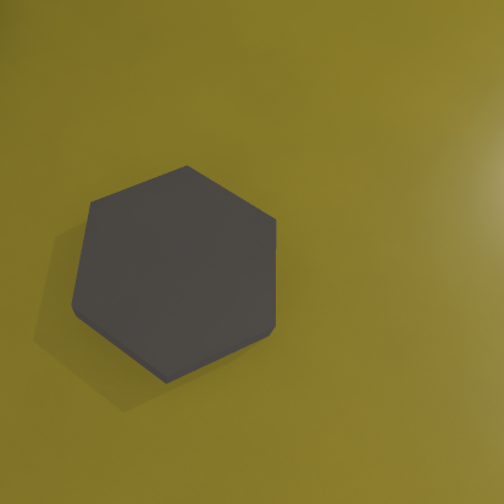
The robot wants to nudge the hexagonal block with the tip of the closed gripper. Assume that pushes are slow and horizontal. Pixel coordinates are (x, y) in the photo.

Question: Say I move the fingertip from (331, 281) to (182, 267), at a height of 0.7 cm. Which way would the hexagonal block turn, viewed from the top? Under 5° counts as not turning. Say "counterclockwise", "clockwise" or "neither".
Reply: neither

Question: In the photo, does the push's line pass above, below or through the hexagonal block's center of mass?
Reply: Through it

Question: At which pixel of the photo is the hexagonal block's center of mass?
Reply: (177, 267)

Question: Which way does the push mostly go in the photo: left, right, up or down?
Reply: left
